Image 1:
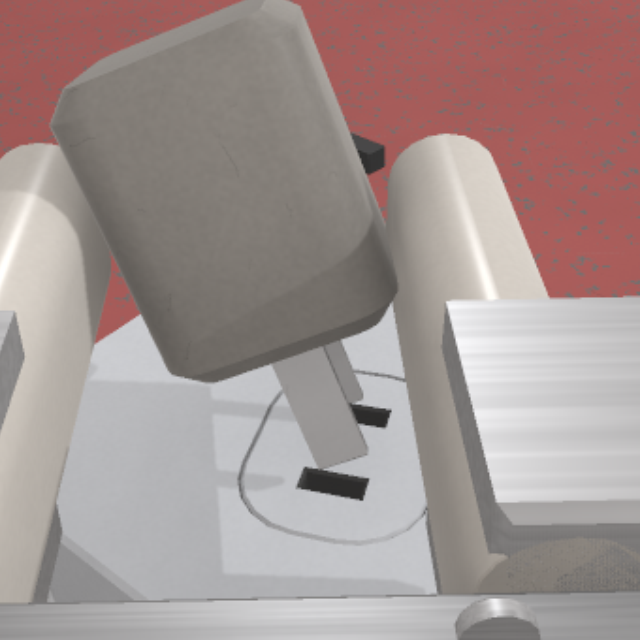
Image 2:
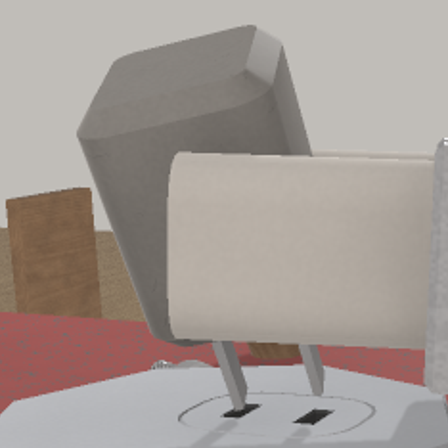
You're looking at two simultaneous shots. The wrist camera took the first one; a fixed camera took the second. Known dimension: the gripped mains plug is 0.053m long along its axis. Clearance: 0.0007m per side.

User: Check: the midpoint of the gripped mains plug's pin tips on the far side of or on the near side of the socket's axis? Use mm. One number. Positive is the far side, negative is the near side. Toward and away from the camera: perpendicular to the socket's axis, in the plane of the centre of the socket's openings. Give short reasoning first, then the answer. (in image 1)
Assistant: Image 1: lower end at x=343, y=431, socket at x=345, y=447
Image 2: lower end at x=280, y=393, socket at x=277, y=413
Let g be the gap along the axis, d the offset away from image 1's camera, and s the offset to the right in image 1
s ≈ -0.2 mm
In image 1 it looks 1.9 mm out along the axis: 0.72 g + 0.69 d = 1.9
In image 2 it looks 0.7 mm across the axis (right is positive): -0.99 d + 0.16 s = 0.7
Solving: g = 3.3 mm, d = -0.7 mm
Final answer: -0.7
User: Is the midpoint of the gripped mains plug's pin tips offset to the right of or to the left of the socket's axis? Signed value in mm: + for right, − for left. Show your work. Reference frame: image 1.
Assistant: Lower end at x=343, y=431, socket at x=345, y=447
Gap along the axis ≈ 3.4 mm
Pushed straight in, it lands at x=344, y=451
Its miss has a component of 1.9 px left
Scale that way ≈ 7.81 px/mm
Offset = 1.9 / 7.81 = 0.2 mm
Final answer: -0.2
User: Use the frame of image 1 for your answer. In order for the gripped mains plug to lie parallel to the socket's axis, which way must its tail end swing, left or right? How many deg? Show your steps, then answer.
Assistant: Lower end at x=343, y=431
50 mm back along its center line: x=184, y=65
If it were straight, that would be at x=321, y=57
The difference has a component of 144.0 px left
At about 9.37 px/mm, that's 144.0 / 9.37 = 15.4 mm
Its tail end leans asin(15.4 / 50) = 18° that way, so its lower end points right
Final answer: 18° right
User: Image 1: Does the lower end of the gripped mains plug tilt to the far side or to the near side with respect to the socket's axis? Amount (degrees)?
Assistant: 11° to the near side
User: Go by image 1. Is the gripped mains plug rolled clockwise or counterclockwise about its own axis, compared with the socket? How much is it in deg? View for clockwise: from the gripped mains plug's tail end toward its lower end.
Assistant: 18° counterclockwise
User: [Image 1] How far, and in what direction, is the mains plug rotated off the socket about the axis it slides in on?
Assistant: 18 degrees counterclockwise
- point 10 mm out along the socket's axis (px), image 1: x=342, y=386
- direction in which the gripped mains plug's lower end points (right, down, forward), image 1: [0.37, 0.89, 0.27]
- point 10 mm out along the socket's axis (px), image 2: x=274, y=351
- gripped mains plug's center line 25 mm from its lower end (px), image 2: x=235, y=252
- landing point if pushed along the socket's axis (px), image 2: x=281, y=414
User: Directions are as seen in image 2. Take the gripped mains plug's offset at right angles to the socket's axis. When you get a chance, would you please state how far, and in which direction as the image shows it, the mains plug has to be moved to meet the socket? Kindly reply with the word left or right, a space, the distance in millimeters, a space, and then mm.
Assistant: left 0.7 mm
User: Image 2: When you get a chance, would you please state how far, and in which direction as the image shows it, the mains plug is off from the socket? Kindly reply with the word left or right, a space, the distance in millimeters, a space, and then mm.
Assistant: right 0.7 mm
